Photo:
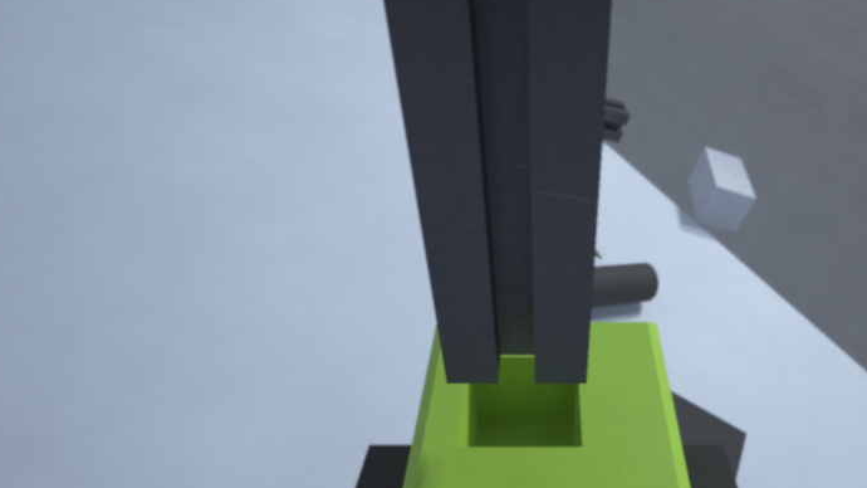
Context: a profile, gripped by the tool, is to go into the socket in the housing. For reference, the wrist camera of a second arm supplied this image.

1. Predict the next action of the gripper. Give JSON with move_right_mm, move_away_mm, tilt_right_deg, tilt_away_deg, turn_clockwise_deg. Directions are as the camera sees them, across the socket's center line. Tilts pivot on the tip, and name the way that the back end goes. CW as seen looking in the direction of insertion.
{"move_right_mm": 0.0, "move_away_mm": 1.4, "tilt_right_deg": 0, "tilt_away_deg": 0, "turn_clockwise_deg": 0}
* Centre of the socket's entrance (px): [521, 398]
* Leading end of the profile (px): [519, 335]
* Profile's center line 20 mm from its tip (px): [514, 226]
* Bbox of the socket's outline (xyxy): [457, 357, 582, 447]
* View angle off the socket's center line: 40.1°
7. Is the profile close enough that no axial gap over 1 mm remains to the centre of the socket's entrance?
No
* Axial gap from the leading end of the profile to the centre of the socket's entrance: 16.9 mm
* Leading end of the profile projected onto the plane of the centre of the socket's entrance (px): [522, 405]
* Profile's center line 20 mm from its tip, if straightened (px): [514, 226]
